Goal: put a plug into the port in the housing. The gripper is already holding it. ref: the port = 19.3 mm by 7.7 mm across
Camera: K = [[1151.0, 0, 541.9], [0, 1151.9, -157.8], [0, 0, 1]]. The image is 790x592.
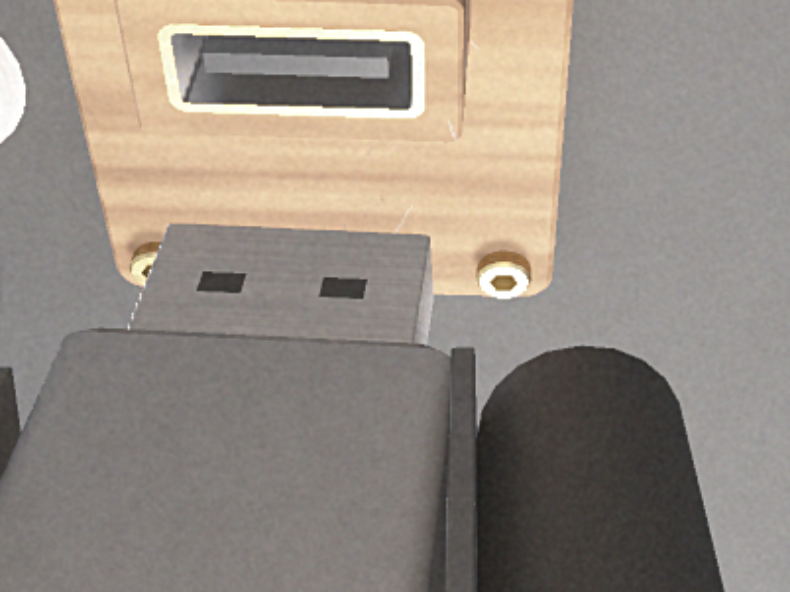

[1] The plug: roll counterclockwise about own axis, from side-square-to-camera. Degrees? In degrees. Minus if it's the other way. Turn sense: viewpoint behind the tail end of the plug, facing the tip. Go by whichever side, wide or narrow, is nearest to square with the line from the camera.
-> 15

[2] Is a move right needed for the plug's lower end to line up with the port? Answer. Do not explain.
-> no

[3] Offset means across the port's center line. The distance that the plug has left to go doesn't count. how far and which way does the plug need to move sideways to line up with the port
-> 3.9 mm left

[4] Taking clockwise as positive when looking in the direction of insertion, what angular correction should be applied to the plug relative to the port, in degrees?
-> 2°

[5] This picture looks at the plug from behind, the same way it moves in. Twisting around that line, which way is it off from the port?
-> Counterclockwise.

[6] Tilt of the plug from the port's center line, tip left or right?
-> right

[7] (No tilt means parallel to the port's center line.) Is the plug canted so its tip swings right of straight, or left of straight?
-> Right
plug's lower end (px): [303, 259]
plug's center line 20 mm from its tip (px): [227, 547]
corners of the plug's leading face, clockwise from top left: [167, 220], [430, 232], [434, 297], [183, 285]
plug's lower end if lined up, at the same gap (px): [256, 220]
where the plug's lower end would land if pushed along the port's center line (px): [334, 109]
